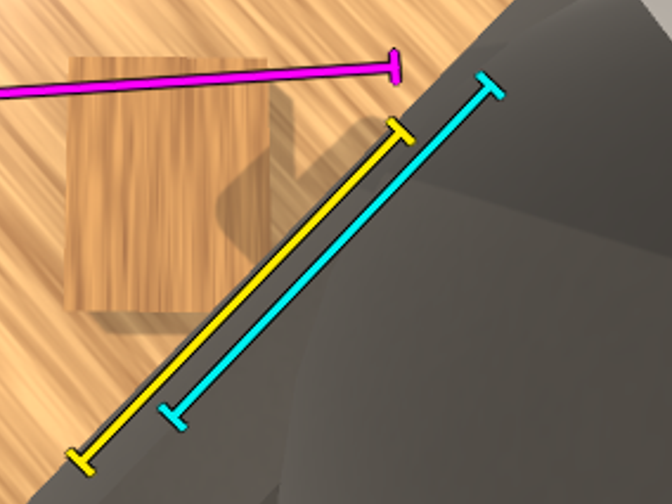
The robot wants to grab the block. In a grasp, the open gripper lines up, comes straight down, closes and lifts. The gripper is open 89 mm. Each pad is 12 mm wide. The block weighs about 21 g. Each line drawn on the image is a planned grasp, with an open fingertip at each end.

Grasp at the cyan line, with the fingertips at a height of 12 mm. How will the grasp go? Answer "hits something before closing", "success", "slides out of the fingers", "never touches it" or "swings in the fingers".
slides out of the fingers
